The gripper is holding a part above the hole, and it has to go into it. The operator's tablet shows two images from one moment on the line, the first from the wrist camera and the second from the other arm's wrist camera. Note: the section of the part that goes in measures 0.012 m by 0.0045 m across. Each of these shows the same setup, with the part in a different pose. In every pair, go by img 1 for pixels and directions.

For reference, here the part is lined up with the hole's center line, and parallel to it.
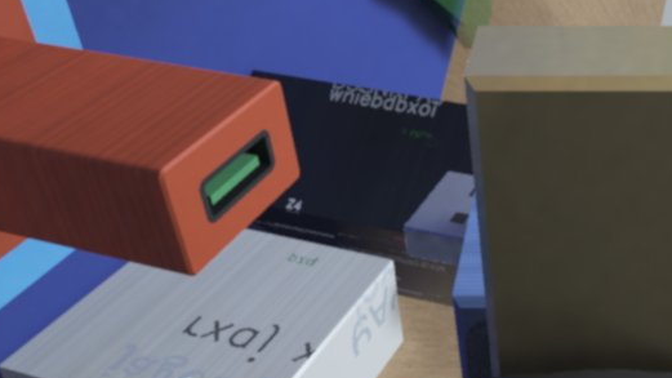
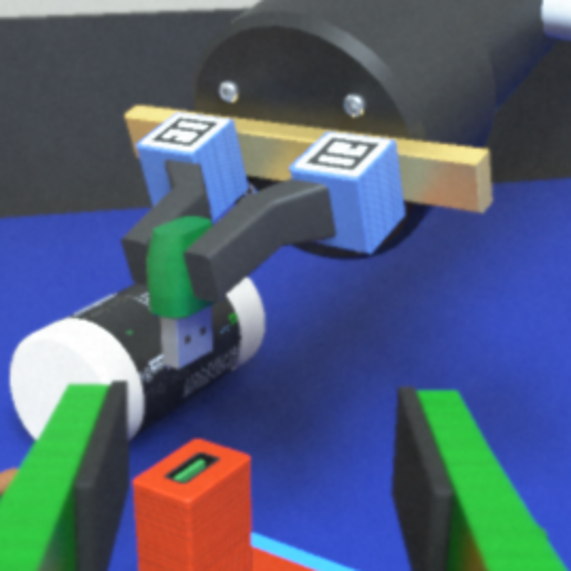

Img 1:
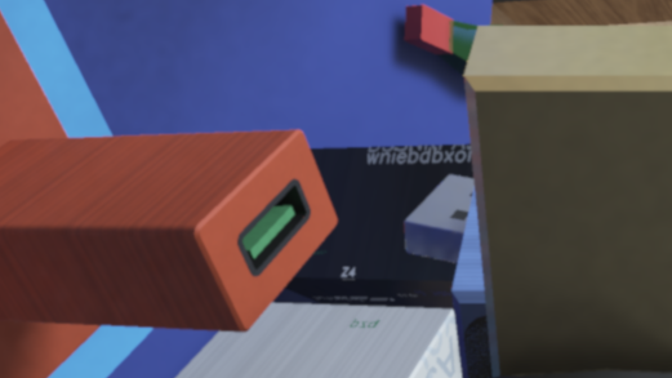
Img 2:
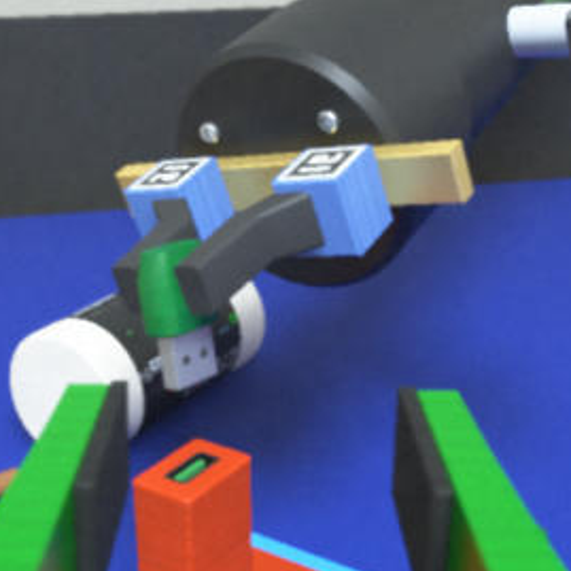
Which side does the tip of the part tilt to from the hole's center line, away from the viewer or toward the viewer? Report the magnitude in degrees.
4° toward
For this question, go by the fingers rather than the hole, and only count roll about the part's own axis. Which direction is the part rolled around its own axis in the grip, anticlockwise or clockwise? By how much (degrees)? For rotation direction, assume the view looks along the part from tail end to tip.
6° clockwise
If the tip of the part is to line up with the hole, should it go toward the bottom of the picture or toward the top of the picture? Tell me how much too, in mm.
1.8 mm down
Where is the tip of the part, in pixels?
(427, 211)
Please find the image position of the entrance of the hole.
(276, 226)
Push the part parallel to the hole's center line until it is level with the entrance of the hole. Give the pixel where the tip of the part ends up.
(275, 212)
